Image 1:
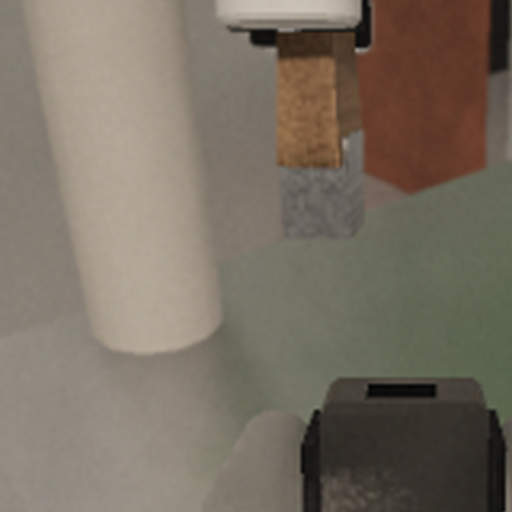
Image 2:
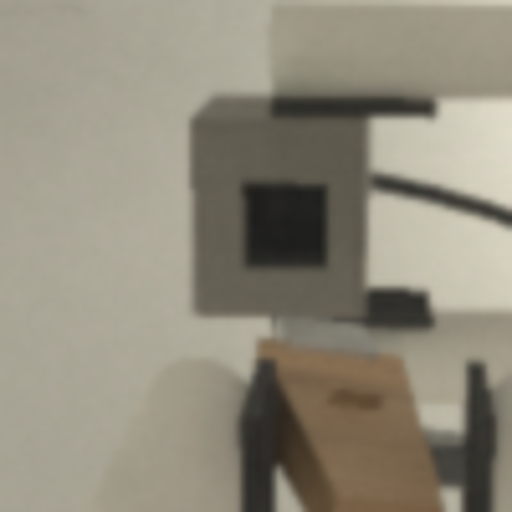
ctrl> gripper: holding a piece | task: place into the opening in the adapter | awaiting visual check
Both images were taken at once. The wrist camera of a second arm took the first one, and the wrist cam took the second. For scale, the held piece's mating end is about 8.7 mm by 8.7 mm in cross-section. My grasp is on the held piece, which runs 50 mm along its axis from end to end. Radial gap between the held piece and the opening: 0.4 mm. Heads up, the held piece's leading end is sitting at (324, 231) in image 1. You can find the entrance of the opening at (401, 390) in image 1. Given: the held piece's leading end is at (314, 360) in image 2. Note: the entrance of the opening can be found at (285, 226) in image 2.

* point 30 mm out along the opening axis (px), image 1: (400, 163)
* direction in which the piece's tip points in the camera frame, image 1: [0.00, 0.90, 0.43]
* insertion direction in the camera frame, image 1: [0.00, 0.96, 0.28]
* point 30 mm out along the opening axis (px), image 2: (265, 281)
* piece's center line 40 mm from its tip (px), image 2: (368, 487)
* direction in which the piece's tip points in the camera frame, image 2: [-0.13, -0.30, 0.94]
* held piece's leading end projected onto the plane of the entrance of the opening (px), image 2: (323, 312)
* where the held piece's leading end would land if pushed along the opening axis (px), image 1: (328, 396)
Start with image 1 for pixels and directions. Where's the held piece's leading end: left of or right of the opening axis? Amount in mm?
left, 10 mm
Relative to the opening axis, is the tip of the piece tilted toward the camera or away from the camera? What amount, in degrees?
away, 9 degrees
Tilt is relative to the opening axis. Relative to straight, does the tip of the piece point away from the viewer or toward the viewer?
away
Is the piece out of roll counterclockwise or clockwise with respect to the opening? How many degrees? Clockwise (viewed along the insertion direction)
clockwise, 9 degrees
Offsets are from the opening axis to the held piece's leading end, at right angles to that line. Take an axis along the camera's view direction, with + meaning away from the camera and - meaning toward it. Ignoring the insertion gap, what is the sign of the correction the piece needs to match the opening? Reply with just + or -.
+
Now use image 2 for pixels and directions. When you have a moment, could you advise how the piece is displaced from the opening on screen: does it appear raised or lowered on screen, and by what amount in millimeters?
Lowered, 10 mm
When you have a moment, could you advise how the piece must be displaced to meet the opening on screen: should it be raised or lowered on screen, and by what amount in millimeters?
Raised, 10 mm
